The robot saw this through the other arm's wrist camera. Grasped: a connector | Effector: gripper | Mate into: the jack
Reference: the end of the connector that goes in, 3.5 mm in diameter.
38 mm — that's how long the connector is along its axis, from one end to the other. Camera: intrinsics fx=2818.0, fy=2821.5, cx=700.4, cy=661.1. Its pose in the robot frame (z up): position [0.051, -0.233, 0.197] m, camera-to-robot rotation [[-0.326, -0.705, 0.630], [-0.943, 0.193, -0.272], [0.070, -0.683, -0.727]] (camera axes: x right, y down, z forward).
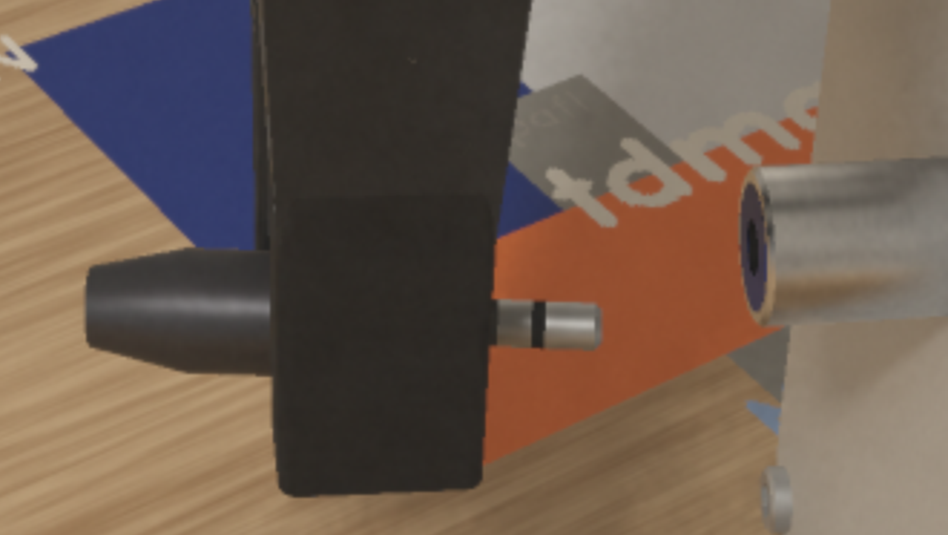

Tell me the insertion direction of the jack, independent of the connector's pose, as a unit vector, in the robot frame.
[-0.16, -0.99, 0.00]
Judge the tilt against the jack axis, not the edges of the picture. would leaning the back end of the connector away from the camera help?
no
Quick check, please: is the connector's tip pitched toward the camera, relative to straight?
Yes
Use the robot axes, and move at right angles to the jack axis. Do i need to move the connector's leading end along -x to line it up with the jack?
yes
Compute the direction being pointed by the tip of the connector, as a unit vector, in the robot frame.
[-0.31, -0.95, 0.01]
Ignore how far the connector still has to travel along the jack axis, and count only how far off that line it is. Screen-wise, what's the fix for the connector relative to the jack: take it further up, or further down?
Take it further up on the screen.
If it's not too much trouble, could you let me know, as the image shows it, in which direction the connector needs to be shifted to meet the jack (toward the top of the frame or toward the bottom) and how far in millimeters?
Toward the top of the frame, 5 mm
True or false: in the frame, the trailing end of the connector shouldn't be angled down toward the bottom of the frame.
False
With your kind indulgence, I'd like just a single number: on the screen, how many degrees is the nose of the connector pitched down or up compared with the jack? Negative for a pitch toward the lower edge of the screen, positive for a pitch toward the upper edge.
-6°
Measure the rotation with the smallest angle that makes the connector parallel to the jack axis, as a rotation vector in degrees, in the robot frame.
[0, 0, 9]
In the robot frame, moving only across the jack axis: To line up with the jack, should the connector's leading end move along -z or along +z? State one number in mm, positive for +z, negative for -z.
10
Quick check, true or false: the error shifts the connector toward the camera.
False
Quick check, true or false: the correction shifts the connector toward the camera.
True
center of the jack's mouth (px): [753, 247]
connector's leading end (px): [601, 327]
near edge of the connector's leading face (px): [602, 327]
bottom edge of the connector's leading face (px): [601, 343]
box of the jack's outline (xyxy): [747, 218, 759, 275]
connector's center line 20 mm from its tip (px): [331, 316]
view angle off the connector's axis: 89°
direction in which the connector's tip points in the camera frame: [1.00, 0.03, 0.06]
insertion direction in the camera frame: [0.98, -0.08, 0.17]
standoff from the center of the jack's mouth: 10 mm
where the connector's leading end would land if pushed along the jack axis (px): [733, 319]
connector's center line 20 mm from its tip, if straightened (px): [332, 343]
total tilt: 9°
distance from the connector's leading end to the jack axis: 10 mm
